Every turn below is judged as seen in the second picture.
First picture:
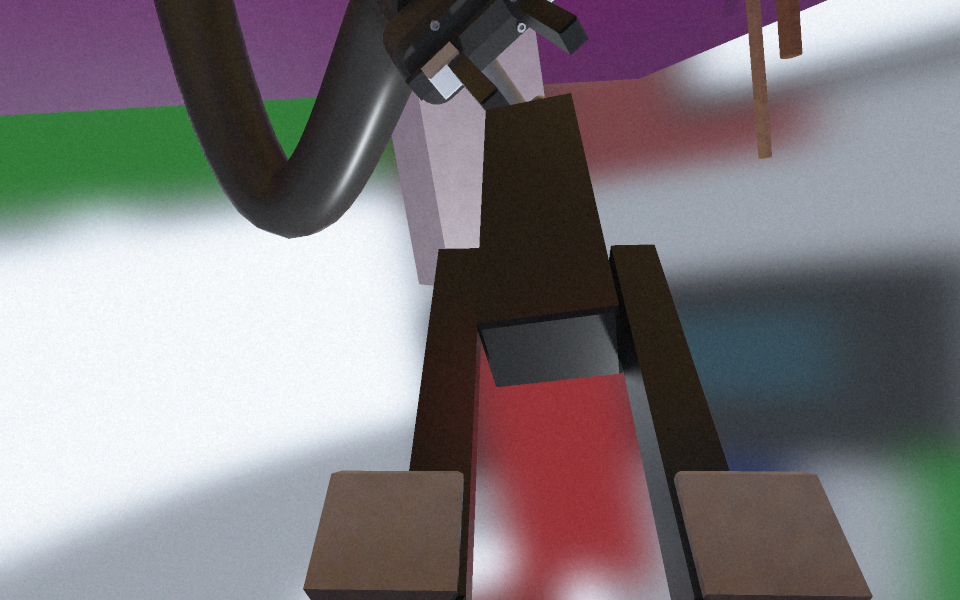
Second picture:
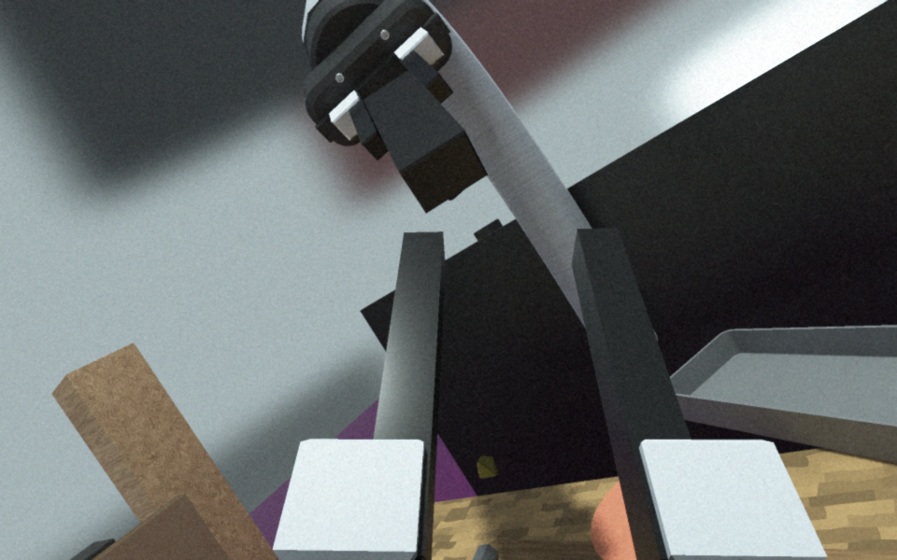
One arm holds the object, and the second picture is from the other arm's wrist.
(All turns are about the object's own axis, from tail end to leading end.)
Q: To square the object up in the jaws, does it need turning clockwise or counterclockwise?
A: Counterclockwise
